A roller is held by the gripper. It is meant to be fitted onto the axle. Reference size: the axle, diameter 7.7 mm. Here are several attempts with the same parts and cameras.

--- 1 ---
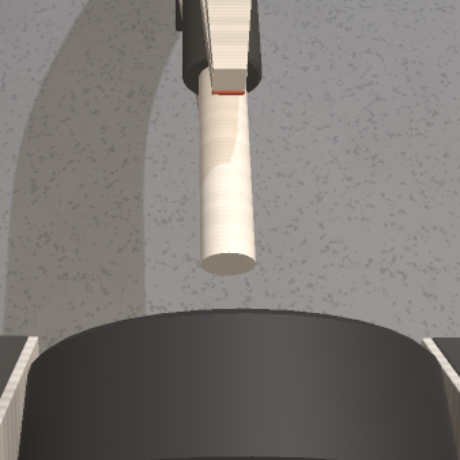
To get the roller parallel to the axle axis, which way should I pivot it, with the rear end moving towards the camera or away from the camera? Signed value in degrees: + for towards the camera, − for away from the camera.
0

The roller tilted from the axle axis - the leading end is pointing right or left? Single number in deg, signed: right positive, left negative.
0

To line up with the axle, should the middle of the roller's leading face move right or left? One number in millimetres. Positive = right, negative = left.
0.0

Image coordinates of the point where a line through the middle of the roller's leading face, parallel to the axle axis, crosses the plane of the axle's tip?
[228, 264]

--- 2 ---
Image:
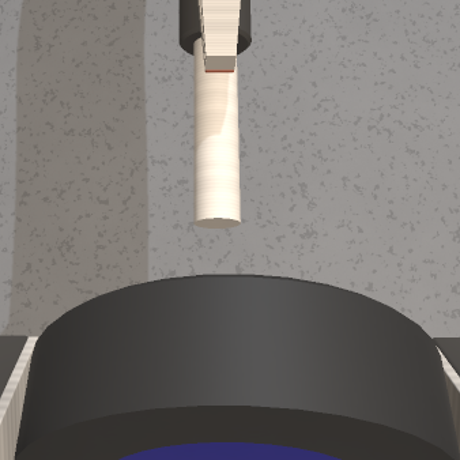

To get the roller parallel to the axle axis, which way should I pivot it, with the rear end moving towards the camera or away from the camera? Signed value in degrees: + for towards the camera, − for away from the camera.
-21

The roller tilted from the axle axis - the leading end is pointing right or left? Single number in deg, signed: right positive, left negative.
1

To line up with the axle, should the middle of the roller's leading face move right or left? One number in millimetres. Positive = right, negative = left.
-2.0

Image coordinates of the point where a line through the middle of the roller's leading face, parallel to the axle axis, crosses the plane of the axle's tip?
[229, 188]

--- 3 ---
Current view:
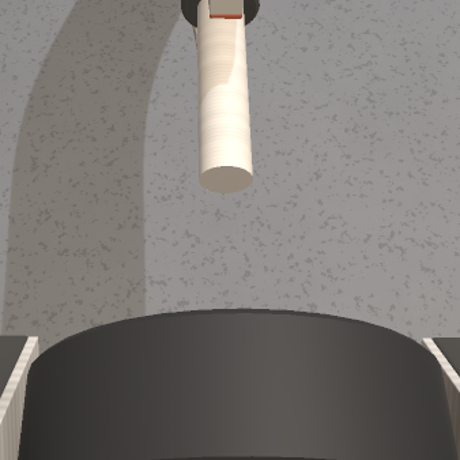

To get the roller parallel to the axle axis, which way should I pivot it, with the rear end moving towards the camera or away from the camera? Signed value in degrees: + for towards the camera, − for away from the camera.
0

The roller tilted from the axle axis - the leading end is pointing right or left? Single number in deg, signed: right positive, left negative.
0

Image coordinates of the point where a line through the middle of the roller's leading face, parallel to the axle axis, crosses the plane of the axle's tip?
[225, 195]

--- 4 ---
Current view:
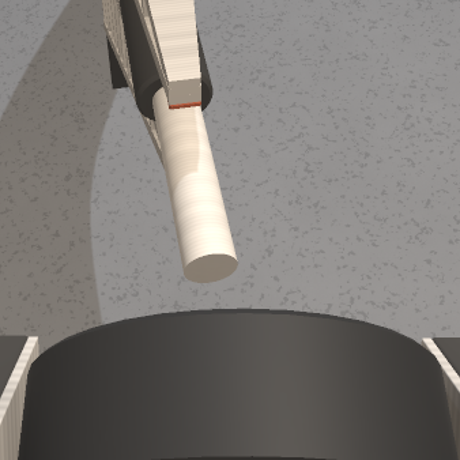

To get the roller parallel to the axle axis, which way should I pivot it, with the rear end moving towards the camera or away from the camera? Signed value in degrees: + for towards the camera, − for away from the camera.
6

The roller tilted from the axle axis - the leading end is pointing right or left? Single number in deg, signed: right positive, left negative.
10

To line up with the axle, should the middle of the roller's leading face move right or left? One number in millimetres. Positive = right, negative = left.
0.3

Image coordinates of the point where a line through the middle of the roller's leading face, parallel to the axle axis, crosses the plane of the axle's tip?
[209, 273]

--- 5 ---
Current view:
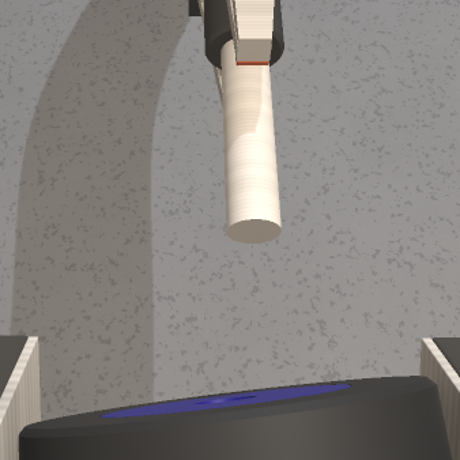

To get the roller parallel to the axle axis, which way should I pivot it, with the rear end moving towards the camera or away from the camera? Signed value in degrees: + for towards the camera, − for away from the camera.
17

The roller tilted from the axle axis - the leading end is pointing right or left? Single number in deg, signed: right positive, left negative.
-6

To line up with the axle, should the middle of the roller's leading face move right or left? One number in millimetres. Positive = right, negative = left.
4.7

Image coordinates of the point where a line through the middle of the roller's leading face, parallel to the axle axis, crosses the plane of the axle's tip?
[221, 237]

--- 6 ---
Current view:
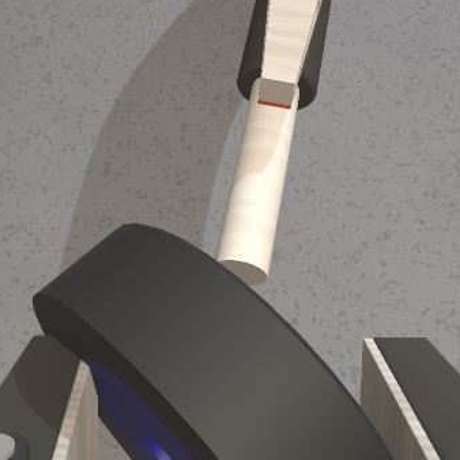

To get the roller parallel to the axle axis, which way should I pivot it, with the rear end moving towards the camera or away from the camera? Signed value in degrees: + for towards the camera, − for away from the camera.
-1

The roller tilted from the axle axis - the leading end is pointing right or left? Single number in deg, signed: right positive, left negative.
34

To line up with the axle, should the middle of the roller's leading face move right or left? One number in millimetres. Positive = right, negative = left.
-3.6

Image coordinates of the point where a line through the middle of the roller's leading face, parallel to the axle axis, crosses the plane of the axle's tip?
[266, 277]

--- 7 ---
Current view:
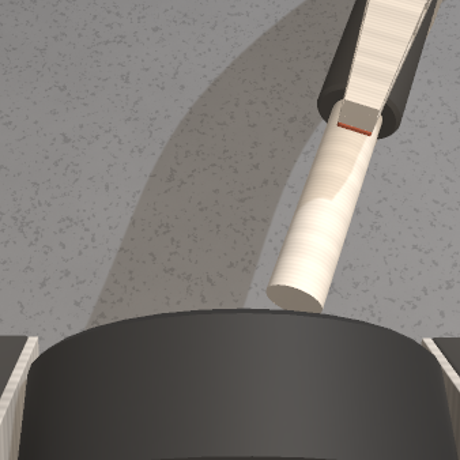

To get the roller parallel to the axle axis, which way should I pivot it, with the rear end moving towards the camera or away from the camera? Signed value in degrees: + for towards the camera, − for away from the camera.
1

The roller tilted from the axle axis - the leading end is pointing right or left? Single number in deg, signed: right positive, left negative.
-22

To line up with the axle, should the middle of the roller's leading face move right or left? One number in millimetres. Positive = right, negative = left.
4.0

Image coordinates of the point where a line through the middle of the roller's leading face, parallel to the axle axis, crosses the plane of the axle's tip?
[261, 299]

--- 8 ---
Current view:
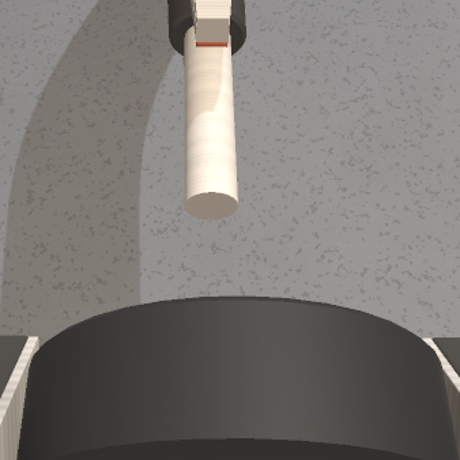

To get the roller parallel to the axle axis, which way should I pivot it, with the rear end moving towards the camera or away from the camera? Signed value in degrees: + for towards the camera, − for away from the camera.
0

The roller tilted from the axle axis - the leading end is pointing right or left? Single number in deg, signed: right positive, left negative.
1

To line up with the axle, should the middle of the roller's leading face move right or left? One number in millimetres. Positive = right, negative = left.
-2.2

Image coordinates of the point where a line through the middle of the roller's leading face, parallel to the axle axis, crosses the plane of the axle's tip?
[226, 218]
